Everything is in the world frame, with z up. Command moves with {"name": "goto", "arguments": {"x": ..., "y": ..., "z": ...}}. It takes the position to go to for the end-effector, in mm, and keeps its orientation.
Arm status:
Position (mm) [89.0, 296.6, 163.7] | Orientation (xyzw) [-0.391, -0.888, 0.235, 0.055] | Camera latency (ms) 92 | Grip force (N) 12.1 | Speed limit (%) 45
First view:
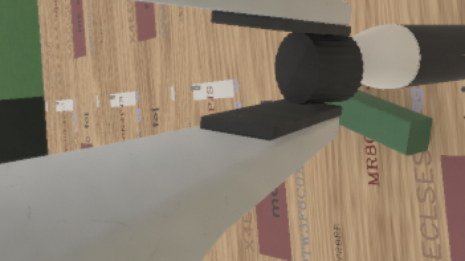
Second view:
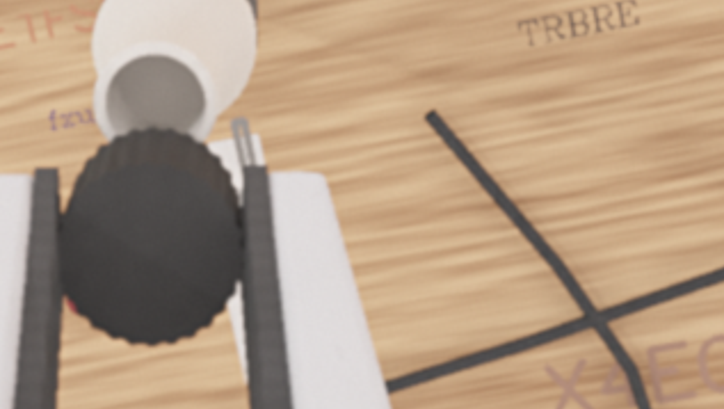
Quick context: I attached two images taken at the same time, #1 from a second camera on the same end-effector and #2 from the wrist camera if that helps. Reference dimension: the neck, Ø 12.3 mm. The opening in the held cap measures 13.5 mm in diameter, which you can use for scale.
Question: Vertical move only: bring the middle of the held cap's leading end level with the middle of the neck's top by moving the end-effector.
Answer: {"name": "goto", "arguments": {"x": 89.0, "y": 296.6, "z": 163.1}}
